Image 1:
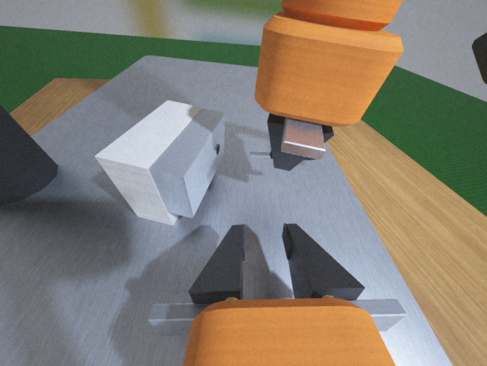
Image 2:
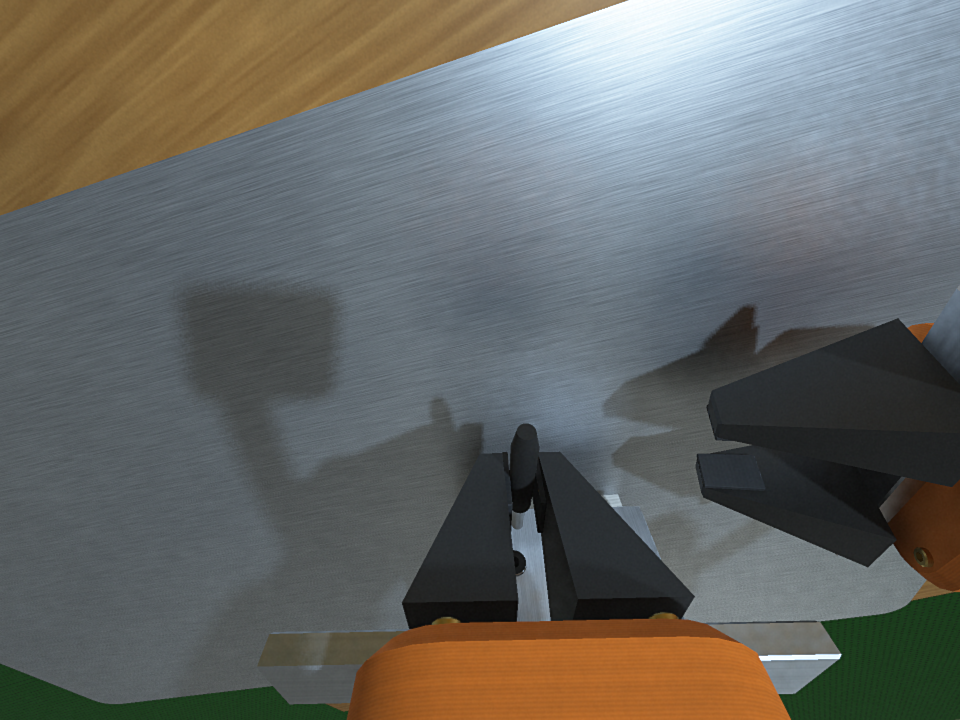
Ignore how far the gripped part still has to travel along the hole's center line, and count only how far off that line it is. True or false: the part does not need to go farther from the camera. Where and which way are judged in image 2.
False
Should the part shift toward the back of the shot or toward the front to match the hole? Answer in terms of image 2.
Toward the back
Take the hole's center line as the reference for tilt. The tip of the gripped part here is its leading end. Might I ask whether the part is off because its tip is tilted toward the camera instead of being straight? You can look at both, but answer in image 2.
No
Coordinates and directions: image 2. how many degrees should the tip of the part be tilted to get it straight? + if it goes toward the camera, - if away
+12°
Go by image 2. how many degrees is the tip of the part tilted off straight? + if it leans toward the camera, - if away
-12°
